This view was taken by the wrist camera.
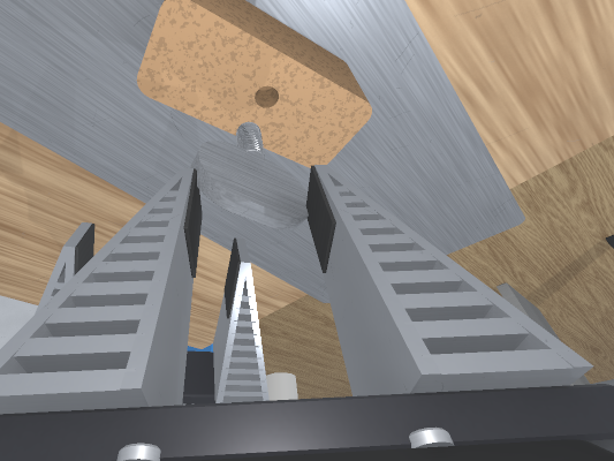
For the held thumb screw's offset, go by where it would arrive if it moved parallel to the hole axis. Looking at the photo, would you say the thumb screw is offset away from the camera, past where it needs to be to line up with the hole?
Yes

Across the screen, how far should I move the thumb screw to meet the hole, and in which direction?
8.8 mm to the right

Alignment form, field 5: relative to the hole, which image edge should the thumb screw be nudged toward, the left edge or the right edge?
Right edge

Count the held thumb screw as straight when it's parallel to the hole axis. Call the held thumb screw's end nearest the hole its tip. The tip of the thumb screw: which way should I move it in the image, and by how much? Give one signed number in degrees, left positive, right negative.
-2°

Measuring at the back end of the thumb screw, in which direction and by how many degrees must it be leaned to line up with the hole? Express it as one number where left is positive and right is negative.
+2°

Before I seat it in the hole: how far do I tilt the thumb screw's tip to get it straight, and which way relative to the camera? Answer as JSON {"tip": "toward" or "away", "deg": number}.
{"tip": "toward", "deg": 8}
